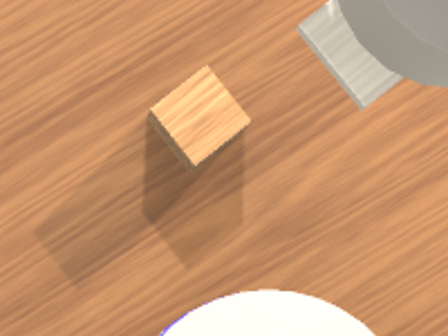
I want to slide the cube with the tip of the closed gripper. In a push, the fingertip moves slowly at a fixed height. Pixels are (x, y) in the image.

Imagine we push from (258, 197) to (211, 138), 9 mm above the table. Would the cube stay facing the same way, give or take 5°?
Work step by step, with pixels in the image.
In the image, it goes mostly up.
The center of mass is at (198, 119).
The push's line passes through the center of mass.
Pushing up, through the center of mass, slides it with almost no turn.
Answer: Yes.
